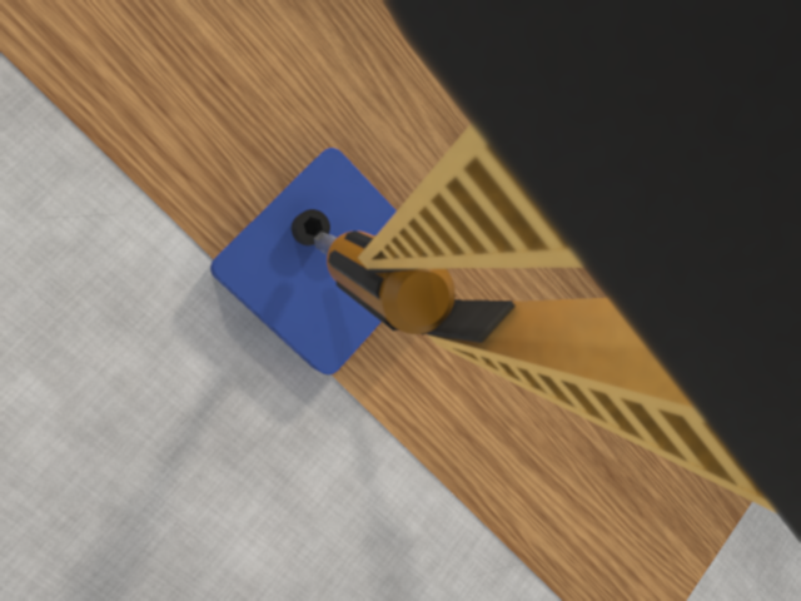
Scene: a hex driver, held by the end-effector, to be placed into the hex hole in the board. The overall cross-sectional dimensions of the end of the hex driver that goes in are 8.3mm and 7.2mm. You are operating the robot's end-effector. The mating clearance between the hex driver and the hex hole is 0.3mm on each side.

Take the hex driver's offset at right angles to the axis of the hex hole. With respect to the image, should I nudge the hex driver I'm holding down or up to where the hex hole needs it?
up

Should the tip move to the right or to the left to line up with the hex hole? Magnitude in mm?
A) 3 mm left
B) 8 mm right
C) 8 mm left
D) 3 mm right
A

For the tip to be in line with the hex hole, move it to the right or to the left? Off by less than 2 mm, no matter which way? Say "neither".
Left

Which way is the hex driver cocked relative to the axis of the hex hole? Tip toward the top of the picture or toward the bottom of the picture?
Up

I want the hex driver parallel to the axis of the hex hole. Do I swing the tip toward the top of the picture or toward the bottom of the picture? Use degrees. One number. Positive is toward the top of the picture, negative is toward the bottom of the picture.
-12

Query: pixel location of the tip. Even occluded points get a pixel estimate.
(322, 241)

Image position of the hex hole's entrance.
(313, 226)

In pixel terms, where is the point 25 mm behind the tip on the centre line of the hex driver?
(336, 249)

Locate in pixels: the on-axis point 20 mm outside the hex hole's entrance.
(324, 221)

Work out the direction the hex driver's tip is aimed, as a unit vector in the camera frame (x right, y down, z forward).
[-0.34, -0.22, 0.92]

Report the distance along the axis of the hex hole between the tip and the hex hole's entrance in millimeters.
Can't tell exactly from nearly end-on: roughly 0 to 22 mm. A side view would help.

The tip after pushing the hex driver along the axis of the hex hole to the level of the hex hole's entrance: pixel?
(320, 242)

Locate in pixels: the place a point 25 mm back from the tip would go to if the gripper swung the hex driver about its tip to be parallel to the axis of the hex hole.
(337, 236)
